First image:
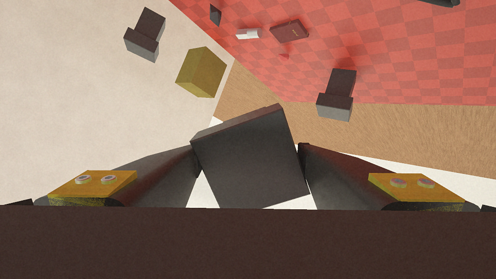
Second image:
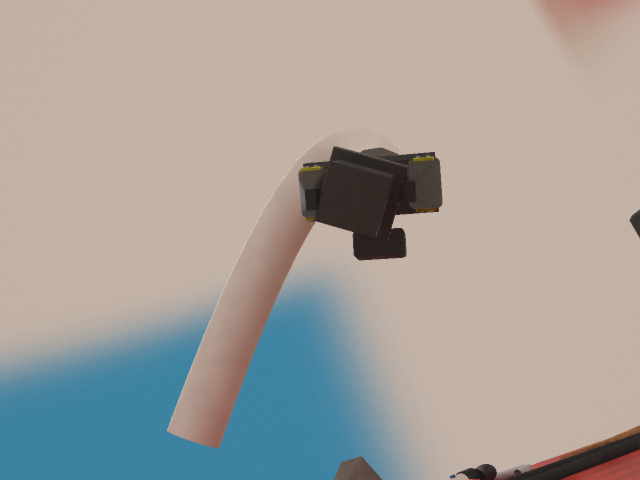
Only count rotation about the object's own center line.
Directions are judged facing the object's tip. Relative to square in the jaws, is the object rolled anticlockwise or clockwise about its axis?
Clockwise

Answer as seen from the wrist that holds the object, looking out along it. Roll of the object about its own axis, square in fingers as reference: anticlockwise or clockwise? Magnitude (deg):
Anticlockwise, 20.2°

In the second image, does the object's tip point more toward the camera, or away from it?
Toward

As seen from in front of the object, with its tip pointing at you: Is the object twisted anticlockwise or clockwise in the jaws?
Clockwise
